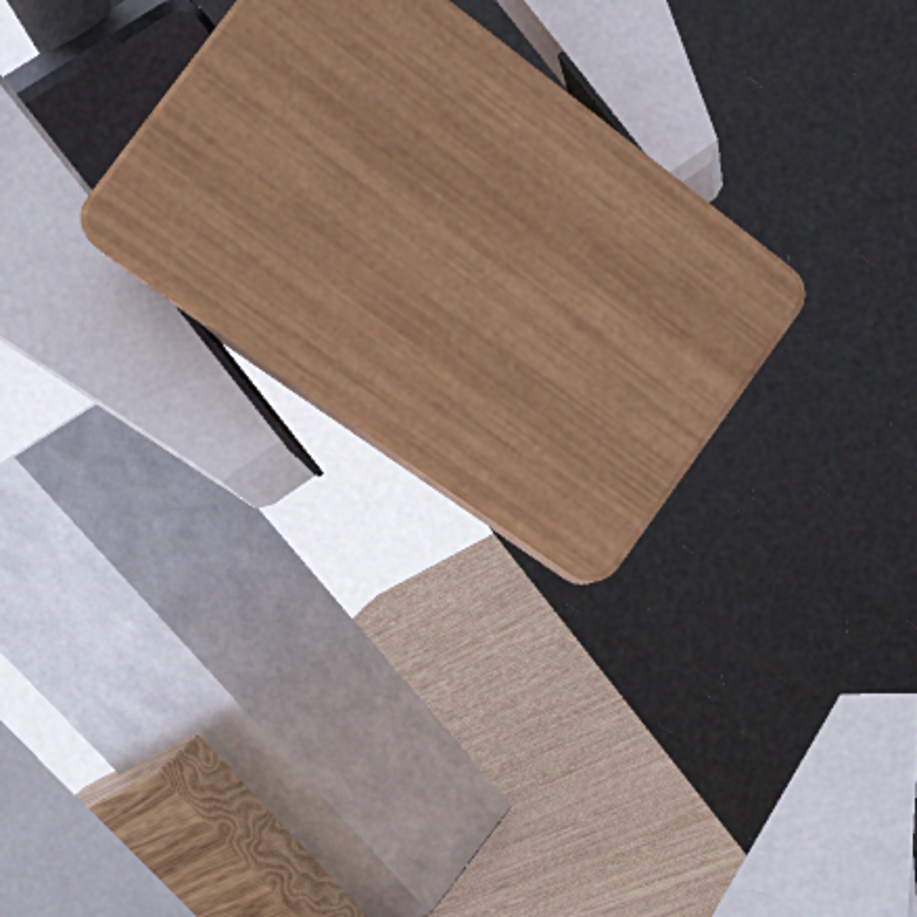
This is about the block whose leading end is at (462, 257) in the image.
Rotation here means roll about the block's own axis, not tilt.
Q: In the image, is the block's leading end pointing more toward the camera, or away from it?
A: Toward
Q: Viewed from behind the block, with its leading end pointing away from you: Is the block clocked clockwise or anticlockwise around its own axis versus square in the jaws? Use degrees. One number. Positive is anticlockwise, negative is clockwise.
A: -18
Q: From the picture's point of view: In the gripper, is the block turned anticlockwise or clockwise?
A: Anticlockwise
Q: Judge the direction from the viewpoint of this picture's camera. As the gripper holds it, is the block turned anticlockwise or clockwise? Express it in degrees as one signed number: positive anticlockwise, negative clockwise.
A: 18
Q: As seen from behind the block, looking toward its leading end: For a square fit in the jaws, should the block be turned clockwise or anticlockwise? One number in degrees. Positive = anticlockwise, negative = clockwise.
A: 18
